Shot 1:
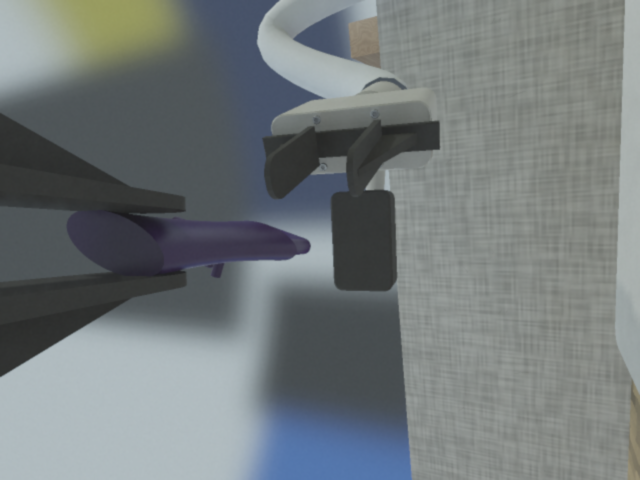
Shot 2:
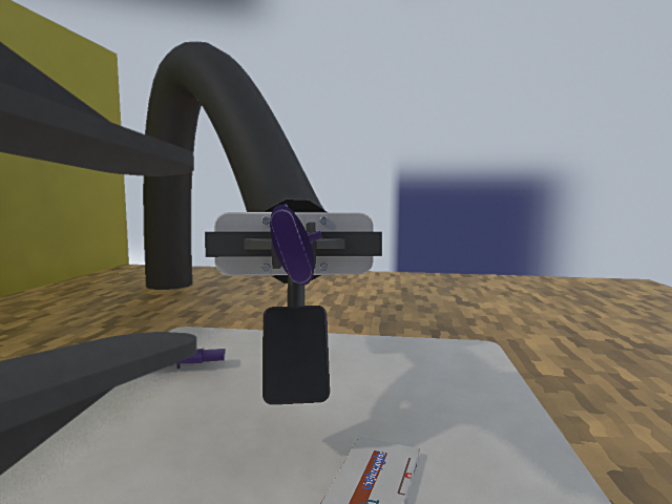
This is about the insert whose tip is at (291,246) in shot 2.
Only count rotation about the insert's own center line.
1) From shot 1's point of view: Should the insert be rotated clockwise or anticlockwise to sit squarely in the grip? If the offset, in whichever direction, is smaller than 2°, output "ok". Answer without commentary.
anticlockwise
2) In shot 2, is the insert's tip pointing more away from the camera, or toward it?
toward
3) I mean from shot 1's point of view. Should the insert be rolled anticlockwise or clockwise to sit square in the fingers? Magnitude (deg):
19° anticlockwise
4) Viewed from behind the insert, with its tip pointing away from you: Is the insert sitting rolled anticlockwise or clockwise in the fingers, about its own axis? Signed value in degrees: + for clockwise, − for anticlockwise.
19
